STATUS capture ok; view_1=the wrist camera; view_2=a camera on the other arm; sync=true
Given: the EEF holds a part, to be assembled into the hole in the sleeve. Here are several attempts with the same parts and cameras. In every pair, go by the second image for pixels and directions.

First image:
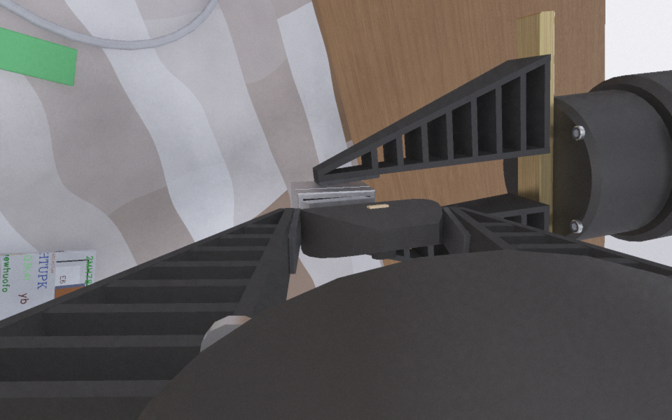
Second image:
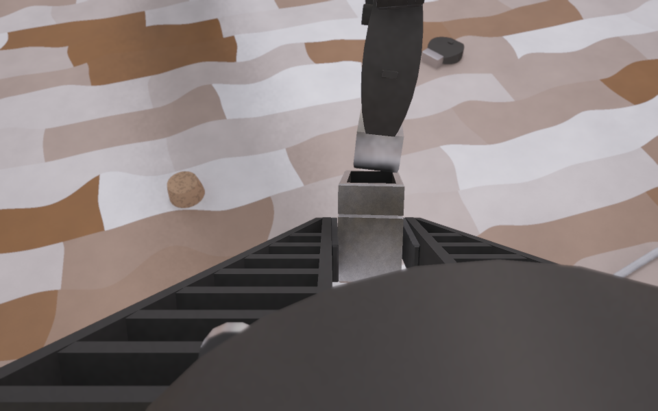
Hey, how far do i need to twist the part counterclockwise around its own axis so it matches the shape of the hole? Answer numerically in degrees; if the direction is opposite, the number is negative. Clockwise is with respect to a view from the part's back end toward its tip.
0
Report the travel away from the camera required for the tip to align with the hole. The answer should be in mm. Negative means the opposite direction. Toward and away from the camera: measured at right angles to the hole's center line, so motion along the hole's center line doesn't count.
-2.7
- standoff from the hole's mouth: 4.8 mm

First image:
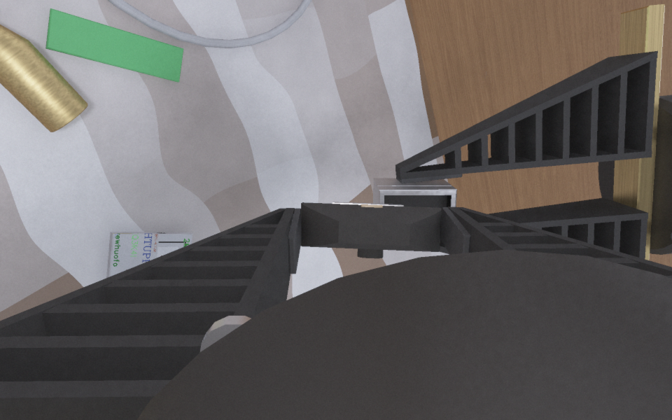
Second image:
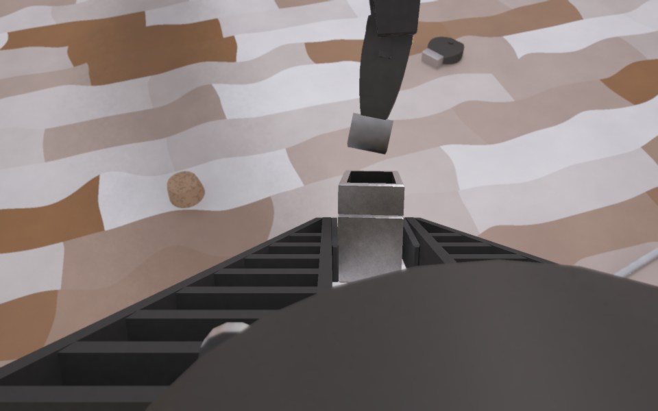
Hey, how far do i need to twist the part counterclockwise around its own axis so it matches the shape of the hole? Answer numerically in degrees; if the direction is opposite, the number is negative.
2
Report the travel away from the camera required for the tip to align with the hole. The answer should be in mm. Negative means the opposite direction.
-17.4
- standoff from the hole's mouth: 5.6 mm

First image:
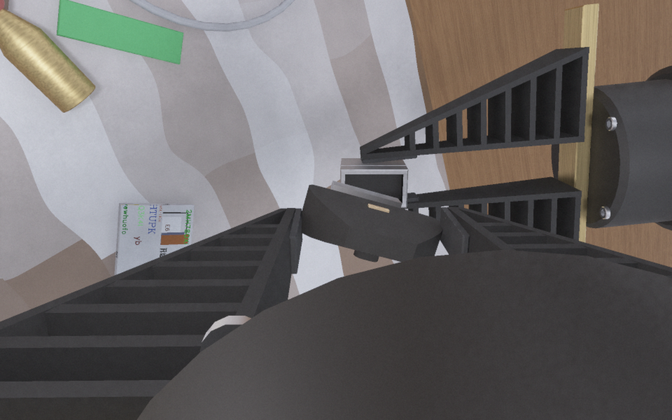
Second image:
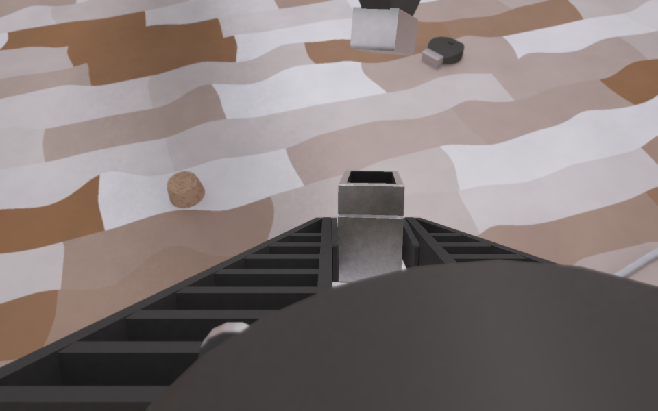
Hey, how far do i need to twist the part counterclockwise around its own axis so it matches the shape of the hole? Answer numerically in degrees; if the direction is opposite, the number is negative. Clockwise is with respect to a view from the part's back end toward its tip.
16
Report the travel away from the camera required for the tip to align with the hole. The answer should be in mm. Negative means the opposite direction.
-5.8
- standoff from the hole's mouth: 30.7 mm

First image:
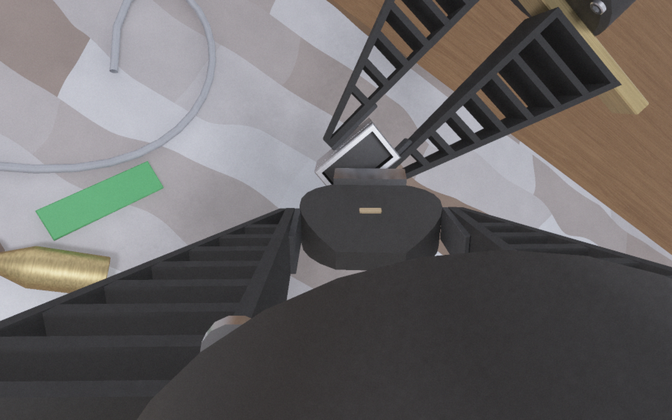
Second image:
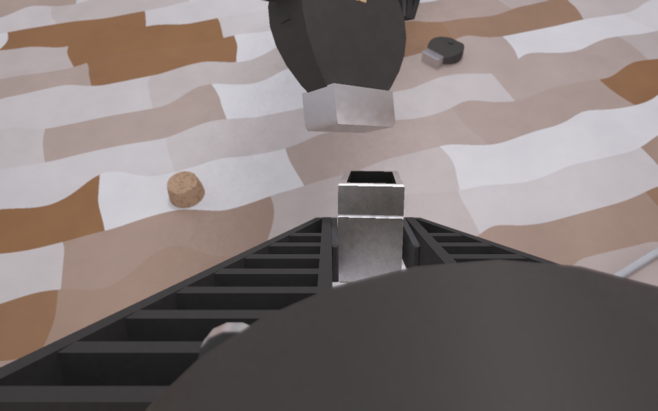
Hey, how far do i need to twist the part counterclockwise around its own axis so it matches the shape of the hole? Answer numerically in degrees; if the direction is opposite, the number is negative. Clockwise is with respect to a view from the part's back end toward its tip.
40
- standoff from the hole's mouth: 11.9 mm
